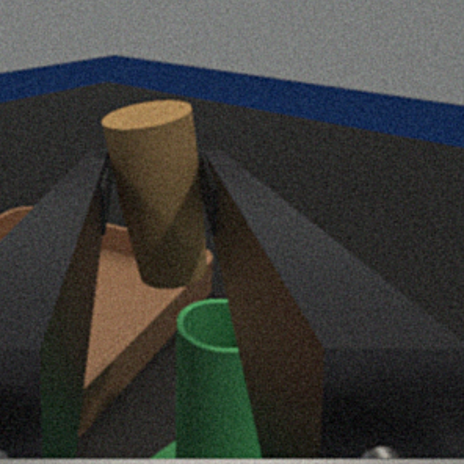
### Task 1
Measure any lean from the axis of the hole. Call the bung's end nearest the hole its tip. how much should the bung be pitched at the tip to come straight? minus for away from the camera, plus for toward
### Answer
+3°
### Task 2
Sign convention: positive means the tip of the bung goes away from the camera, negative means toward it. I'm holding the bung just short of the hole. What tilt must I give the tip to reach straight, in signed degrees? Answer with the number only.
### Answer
-3
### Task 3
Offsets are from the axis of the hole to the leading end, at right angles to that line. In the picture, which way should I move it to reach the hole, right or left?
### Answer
right
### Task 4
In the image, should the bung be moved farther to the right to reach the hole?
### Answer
Yes
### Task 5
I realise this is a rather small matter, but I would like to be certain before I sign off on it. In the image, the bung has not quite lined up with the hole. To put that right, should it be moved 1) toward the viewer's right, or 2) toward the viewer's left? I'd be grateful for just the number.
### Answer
1
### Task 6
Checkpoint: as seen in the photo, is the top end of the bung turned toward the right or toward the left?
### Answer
left
